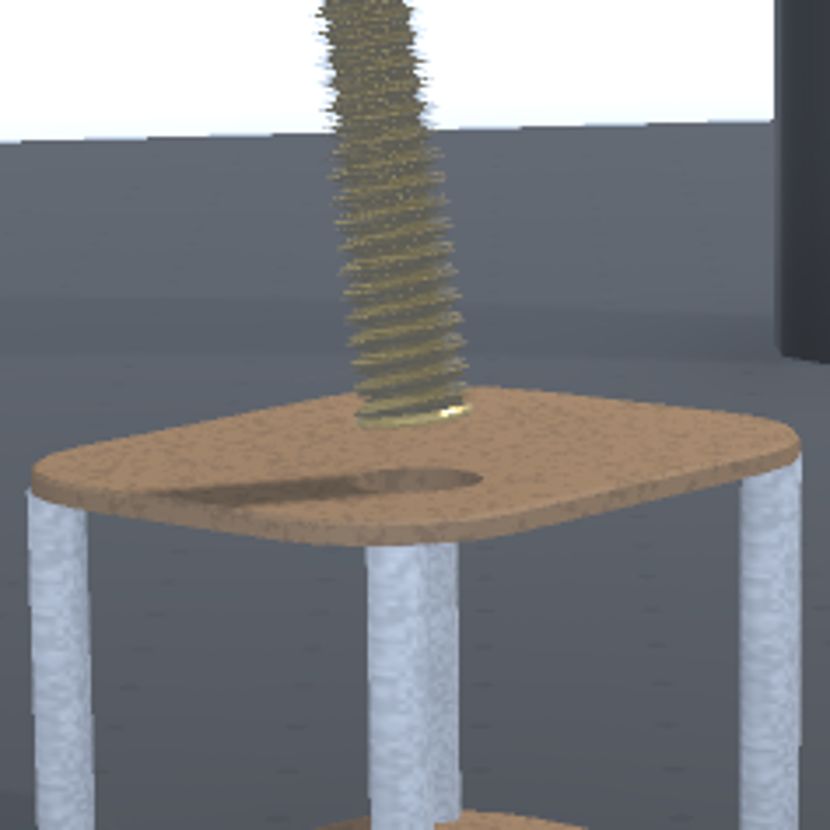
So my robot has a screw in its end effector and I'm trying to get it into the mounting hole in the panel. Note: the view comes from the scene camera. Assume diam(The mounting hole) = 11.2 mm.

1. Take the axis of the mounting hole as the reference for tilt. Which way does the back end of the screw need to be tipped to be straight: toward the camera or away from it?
The back end needs to be tipped toward the camera.

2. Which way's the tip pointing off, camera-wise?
Toward the camera.

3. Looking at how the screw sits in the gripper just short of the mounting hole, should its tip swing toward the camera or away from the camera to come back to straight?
Its tip should swing 4° away from the camera.

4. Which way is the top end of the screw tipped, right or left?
It's tipped left.

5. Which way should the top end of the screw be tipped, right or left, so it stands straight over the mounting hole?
It should be tipped right.
